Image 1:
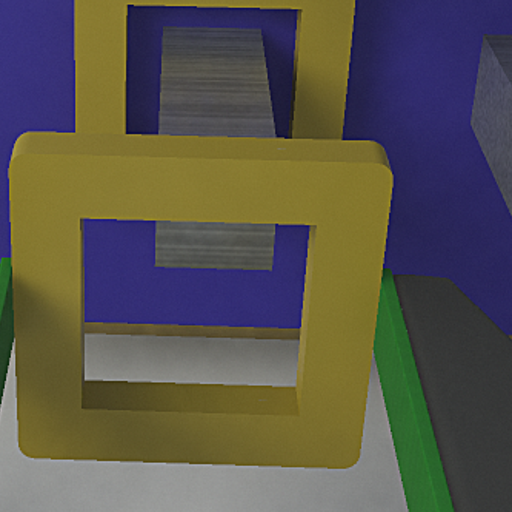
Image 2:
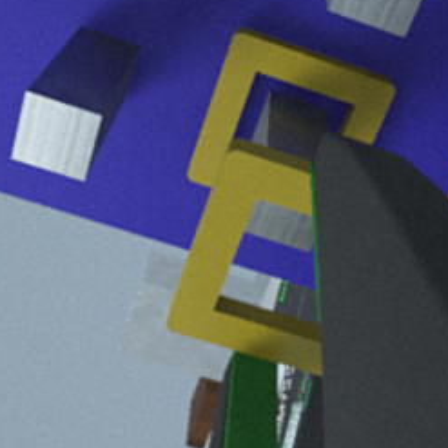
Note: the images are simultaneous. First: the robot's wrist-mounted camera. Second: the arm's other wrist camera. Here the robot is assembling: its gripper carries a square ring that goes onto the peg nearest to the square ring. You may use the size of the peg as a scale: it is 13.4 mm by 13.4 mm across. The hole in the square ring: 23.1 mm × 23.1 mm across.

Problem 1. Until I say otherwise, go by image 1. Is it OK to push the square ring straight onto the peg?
Yes. It's lined up and straight, so push it straight on.
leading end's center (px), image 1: (193, 293)
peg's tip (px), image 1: (215, 217)
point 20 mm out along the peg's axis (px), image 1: (220, 315)
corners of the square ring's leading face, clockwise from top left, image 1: (14, 129), (387, 139), (353, 439), (23, 428)
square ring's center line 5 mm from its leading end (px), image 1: (194, 319)
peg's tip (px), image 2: (288, 212)
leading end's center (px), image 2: (299, 260)
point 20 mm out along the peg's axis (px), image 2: (288, 271)
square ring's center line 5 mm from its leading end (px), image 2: (299, 276)
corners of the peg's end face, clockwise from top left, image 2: (265, 169), (335, 192), (309, 252), (242, 230)
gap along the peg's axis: 11.5 mm
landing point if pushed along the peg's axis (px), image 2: (298, 227)
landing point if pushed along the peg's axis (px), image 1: (193, 239)
